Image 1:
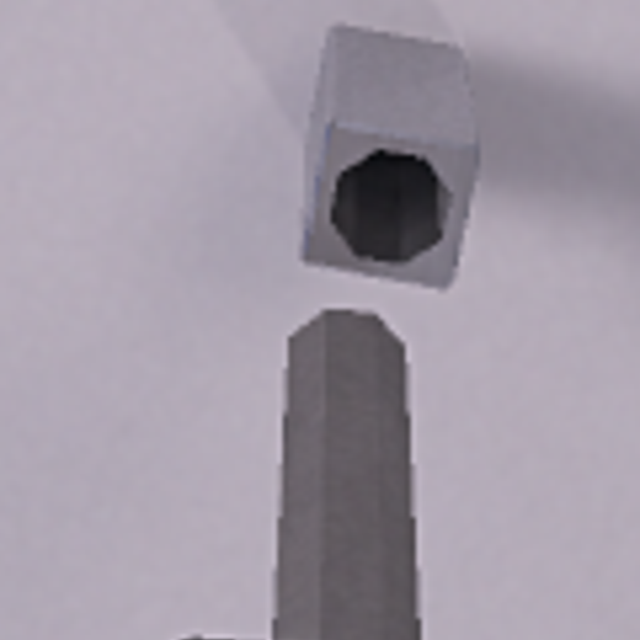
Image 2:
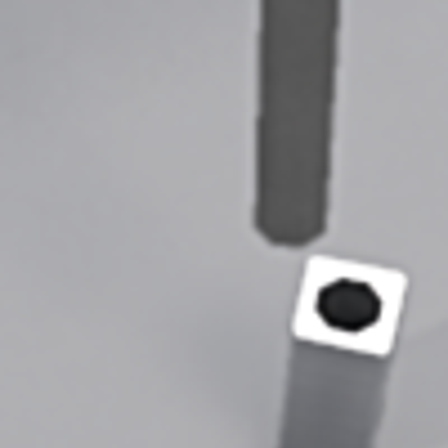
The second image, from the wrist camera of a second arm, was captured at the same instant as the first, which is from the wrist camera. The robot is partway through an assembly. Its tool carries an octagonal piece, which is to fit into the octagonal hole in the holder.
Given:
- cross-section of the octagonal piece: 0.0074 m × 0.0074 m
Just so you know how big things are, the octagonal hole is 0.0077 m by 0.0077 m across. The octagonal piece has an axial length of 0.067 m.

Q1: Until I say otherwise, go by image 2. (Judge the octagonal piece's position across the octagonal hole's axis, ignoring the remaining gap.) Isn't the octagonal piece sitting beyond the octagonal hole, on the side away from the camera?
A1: Yes
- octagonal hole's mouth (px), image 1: (390, 207)
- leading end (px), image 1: (345, 363)
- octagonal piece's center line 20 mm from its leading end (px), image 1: (345, 514)
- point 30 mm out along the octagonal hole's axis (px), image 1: (400, 382)
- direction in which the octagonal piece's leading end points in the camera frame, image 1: [0.04, -0.32, 0.95]
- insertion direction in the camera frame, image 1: [0.04, -0.28, 0.96]
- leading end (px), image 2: (291, 218)
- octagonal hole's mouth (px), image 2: (349, 305)
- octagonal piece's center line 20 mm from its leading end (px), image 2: (296, 94)
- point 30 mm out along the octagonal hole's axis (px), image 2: (375, 127)
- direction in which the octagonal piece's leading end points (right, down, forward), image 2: [0.00, 0.51, 0.86]
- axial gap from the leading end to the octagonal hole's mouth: 11 mm
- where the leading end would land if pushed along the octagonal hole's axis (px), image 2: (284, 278)
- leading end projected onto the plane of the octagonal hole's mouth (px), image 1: (345, 303)
